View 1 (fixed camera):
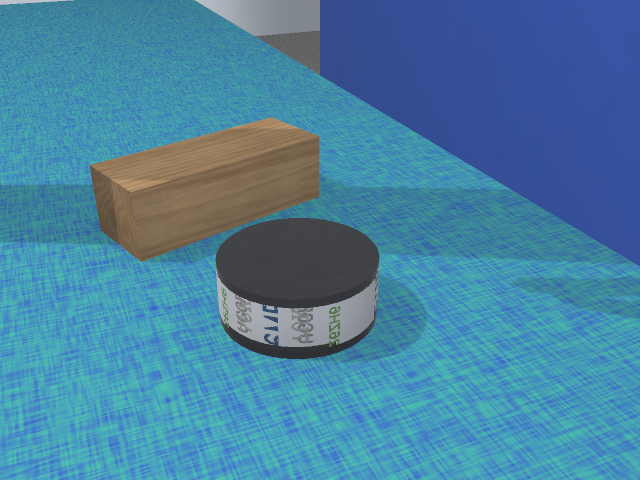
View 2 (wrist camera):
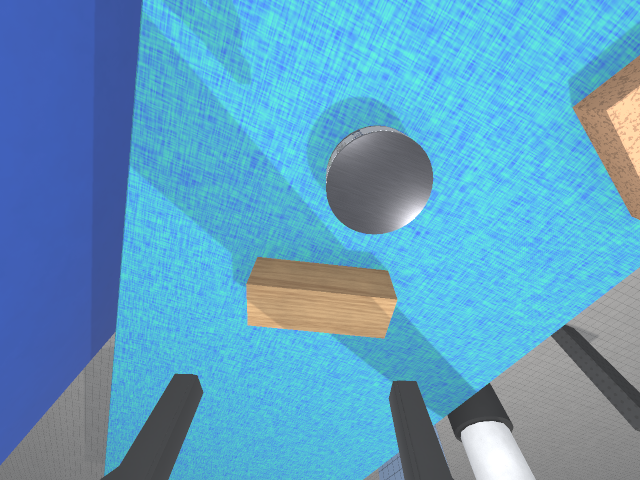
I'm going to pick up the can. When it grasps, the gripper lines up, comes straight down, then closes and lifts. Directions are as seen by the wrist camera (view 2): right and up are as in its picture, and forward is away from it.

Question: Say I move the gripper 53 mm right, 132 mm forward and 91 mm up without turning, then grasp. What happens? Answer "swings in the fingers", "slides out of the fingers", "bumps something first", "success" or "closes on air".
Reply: bumps something first
